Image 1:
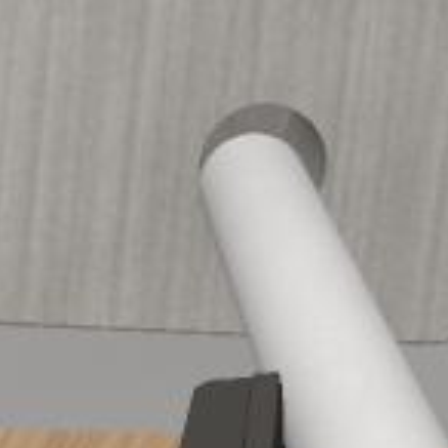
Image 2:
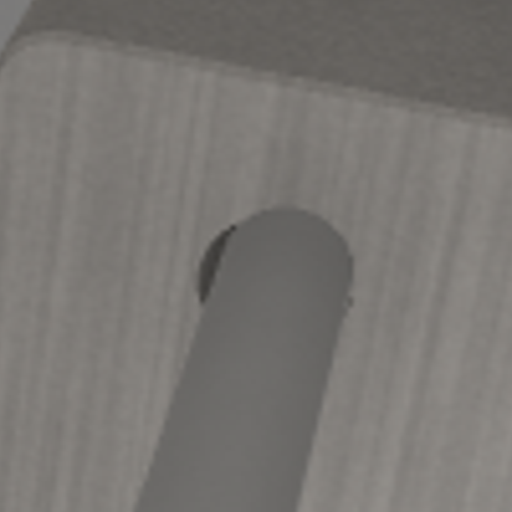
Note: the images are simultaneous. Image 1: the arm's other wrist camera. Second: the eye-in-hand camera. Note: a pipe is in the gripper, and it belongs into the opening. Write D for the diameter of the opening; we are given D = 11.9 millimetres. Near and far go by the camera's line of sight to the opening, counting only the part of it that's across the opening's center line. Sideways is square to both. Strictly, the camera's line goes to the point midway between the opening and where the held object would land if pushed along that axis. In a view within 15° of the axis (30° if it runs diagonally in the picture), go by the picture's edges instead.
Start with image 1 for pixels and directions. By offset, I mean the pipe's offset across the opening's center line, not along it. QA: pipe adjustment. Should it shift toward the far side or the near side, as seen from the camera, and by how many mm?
Near side, 1.4 mm
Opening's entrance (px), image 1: (263, 165)
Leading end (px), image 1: (253, 185)
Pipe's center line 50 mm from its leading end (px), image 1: (340, 389)
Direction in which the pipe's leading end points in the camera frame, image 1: [-0.23, -0.24, 0.94]
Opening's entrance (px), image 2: (274, 287)
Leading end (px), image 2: (288, 267)
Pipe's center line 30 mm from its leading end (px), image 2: (227, 476)
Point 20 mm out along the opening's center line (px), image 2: (234, 421)
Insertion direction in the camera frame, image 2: [0.14, -0.49, 0.86]
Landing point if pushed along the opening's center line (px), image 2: (288, 266)
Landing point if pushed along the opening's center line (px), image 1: (253, 185)
